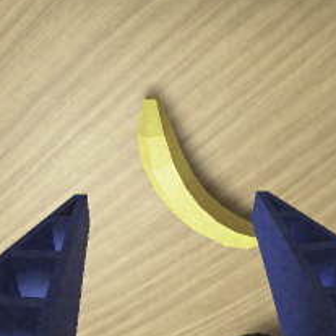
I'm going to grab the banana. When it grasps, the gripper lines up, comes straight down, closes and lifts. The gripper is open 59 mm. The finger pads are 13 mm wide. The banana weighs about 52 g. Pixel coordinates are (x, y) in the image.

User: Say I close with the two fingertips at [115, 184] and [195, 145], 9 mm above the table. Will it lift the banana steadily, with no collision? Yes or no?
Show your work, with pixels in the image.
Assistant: Way in: clear.
The fingers overlap it by 14 mm from their tips.
Width at the pads: 25 mm
Once gripped, the pads press on it head-on.
Weight: about 52 g
Center of mass: [196, 196], 37 mm horizontally from the middle of where it's gripped
The pads can hold that.
Answer: Yes
